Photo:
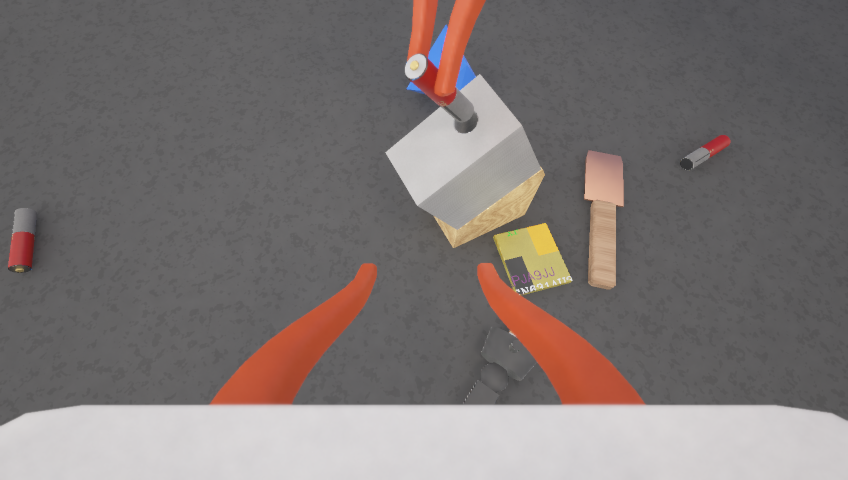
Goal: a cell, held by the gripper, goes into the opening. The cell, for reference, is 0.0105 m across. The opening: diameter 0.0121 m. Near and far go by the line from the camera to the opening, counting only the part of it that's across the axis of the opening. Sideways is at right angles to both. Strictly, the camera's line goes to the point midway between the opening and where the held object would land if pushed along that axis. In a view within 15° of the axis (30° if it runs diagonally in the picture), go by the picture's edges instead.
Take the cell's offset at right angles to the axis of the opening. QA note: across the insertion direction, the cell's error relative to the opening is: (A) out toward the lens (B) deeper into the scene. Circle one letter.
B
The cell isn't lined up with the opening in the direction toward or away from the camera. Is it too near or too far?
Too far
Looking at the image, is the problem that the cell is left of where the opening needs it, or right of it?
It's right of it.
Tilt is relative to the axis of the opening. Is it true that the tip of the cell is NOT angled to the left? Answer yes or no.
yes
